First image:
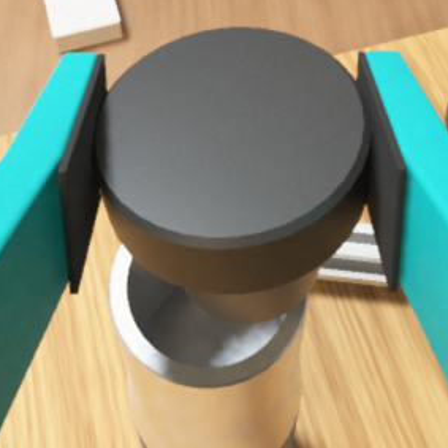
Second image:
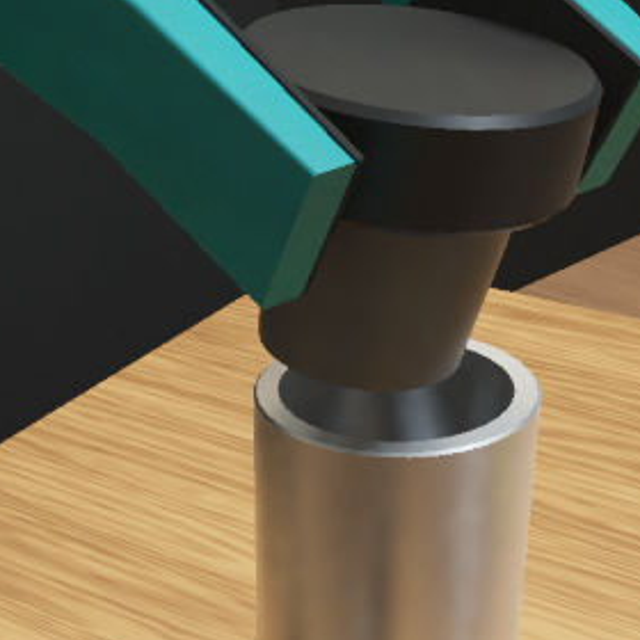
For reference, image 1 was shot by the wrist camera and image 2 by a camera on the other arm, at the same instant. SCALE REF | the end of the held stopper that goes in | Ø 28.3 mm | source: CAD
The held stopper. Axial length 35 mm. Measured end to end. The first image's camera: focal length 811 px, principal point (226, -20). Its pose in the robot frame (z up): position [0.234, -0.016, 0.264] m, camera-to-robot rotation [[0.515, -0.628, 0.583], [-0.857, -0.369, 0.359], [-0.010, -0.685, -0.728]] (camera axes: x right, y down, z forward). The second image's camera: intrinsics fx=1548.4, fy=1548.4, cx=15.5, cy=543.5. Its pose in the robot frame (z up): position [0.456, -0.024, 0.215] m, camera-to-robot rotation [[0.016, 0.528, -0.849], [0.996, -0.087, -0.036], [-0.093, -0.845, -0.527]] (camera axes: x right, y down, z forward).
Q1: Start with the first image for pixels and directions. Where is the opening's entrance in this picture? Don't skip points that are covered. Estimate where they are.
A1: (208, 280)
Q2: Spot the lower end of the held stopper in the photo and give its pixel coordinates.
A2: (248, 254)
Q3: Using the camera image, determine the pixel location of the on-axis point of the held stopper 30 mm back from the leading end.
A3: (231, 139)
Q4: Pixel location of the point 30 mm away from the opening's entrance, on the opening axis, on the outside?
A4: (203, 195)
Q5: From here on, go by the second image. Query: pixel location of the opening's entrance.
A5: (394, 386)
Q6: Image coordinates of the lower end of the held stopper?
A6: (358, 342)
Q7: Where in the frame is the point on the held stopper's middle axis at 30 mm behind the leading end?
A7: (406, 96)
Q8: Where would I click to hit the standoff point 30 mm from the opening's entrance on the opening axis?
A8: (403, 152)
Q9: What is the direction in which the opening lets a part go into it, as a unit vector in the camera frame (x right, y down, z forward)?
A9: [0.09, 0.84, 0.53]
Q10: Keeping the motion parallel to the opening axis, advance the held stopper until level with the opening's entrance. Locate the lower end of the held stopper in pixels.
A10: (357, 405)
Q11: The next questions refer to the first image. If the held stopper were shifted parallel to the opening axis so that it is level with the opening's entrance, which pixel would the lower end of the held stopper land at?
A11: (248, 275)
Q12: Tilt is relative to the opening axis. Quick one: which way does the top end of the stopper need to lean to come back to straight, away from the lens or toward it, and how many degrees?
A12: Toward the lens, 7.0°
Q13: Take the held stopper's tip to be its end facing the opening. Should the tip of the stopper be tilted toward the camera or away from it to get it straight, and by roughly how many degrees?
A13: Away from the camera, 7.0°
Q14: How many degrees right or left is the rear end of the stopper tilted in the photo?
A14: 5.1° left.
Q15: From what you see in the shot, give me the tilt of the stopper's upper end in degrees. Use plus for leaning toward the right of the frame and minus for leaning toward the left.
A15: -5.1°
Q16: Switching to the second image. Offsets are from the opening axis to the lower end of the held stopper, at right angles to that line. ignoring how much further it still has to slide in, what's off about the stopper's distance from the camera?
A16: it's too close
